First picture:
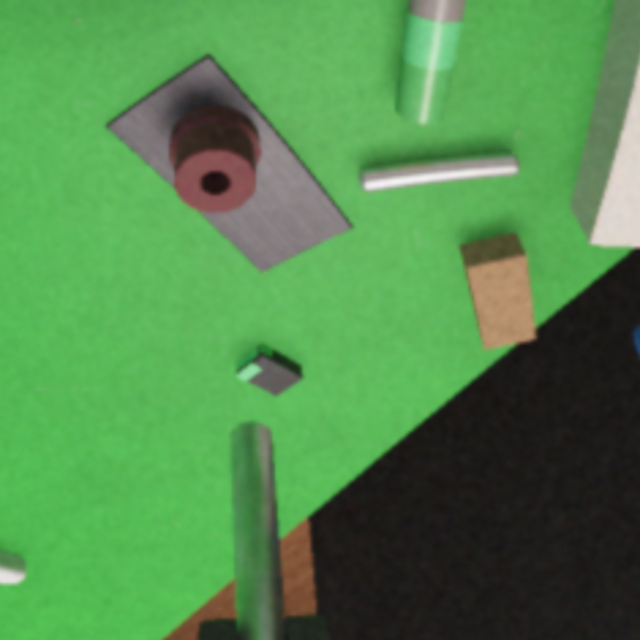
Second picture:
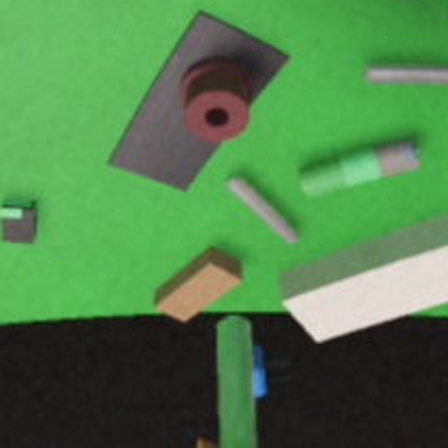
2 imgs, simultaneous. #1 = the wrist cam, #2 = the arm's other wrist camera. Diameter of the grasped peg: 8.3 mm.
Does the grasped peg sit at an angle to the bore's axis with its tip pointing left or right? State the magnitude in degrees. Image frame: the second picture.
right, 1 degree
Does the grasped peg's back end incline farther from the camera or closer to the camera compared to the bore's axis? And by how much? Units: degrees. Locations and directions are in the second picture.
0 degrees
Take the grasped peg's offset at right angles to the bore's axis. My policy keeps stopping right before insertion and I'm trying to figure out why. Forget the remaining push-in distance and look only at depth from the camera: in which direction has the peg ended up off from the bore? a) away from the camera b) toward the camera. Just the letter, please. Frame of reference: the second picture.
a
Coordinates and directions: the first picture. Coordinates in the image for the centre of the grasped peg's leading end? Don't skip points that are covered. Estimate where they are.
(250, 428)
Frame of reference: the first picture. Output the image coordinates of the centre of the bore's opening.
(215, 183)
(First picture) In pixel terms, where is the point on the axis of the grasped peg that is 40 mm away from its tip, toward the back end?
(261, 624)
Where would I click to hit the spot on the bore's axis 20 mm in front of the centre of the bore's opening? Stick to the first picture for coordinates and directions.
(216, 225)
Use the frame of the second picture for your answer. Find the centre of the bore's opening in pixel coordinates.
(217, 117)
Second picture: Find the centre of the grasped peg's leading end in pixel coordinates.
(233, 321)
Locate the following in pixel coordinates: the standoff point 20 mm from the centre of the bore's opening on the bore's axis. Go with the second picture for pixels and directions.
(218, 150)
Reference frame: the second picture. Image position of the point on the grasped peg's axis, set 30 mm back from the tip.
(238, 432)
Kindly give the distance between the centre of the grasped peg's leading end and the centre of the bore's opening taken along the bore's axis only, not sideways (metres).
0.0839 m
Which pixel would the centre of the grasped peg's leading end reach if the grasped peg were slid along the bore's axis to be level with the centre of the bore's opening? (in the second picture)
(223, 129)
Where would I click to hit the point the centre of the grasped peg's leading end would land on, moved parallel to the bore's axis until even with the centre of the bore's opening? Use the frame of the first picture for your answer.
(236, 183)
